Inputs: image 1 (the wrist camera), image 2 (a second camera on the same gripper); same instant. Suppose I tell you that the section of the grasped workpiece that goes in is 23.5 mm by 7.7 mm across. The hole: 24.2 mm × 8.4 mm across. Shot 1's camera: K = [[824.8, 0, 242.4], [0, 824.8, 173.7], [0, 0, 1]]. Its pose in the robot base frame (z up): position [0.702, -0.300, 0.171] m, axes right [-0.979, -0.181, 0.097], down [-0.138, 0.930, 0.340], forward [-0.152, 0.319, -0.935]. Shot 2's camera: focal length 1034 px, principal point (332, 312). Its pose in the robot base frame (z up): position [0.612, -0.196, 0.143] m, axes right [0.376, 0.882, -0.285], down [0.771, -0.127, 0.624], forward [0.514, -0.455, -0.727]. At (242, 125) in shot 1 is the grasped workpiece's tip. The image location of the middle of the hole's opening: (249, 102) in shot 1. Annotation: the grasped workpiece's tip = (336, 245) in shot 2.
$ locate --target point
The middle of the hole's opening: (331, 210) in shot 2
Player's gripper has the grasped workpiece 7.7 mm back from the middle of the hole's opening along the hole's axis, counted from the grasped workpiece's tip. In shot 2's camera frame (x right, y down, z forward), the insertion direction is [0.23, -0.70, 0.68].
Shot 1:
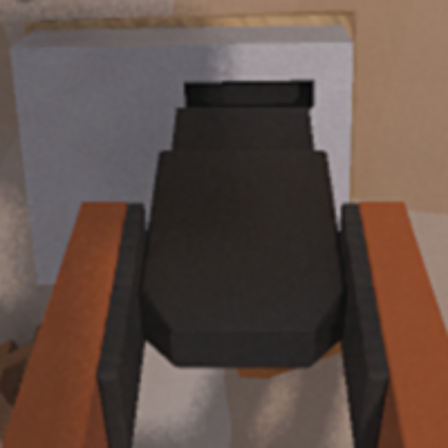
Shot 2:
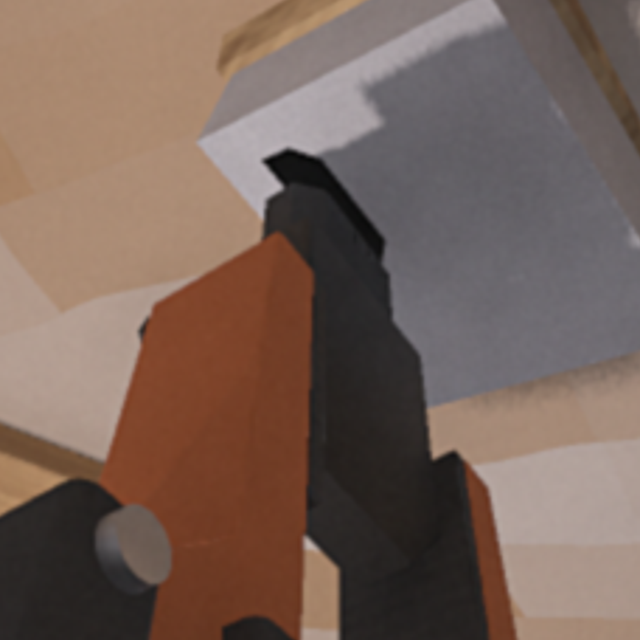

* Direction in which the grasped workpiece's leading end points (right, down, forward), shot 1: [0.00, -0.59, 0.81]
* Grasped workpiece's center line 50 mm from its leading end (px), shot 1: (242, 334)
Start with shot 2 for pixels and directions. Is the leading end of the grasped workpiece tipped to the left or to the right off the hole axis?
Left
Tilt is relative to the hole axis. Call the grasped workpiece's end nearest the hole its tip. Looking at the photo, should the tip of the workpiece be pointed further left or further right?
It should be pointed further right.
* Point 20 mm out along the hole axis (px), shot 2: (298, 304)
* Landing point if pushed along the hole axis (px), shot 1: (243, 113)
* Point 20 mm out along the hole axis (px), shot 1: (249, 134)
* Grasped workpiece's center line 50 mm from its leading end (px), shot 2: (337, 507)
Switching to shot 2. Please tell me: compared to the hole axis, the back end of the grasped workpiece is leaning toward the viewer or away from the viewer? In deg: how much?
Toward, 12.7 degrees
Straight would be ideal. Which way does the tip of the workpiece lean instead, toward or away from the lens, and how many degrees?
Away from the lens, 12.7°
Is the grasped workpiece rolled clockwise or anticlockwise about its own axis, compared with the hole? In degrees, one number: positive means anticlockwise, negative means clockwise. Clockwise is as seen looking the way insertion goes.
-1.2
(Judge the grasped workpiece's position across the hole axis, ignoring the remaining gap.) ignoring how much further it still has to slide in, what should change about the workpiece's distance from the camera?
make it farther
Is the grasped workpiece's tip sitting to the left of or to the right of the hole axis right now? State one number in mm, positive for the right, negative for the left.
2.2
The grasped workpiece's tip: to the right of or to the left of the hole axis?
Right
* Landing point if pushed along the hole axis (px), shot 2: (347, 211)
